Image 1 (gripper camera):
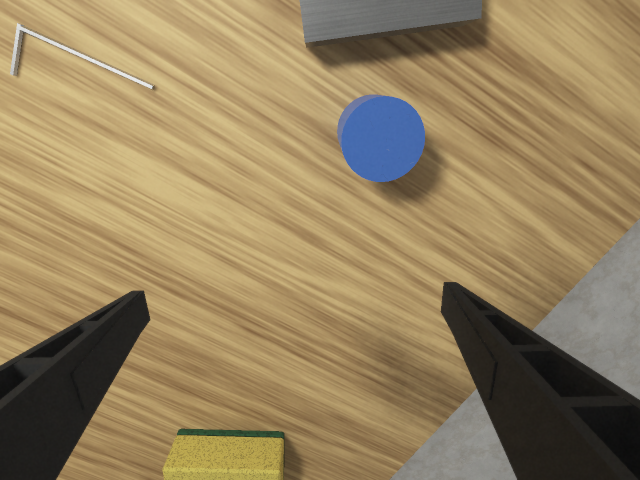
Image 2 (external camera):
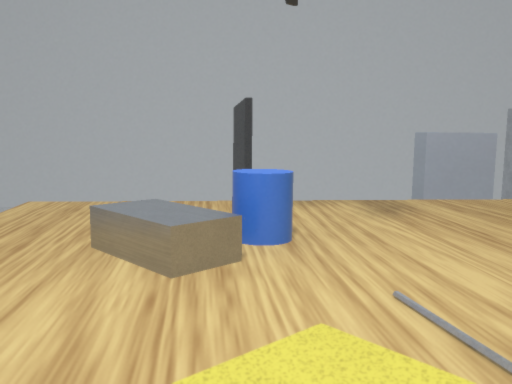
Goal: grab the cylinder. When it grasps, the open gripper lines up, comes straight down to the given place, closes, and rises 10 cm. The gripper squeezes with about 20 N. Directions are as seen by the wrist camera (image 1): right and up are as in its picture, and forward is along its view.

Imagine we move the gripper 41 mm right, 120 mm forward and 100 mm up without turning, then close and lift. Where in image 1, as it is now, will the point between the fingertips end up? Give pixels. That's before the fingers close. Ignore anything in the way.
[378, 94]

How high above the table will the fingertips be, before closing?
24 mm

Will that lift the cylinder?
No

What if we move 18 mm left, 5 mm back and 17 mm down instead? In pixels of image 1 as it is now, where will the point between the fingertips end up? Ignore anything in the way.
[221, 370]

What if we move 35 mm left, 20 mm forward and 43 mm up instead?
[188, 158]

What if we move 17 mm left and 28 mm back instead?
[199, 324]

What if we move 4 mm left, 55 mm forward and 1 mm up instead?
[293, 277]

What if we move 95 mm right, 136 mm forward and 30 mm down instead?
[461, 314]

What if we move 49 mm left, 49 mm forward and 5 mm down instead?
[178, 293]

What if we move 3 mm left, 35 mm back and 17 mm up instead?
[262, 237]
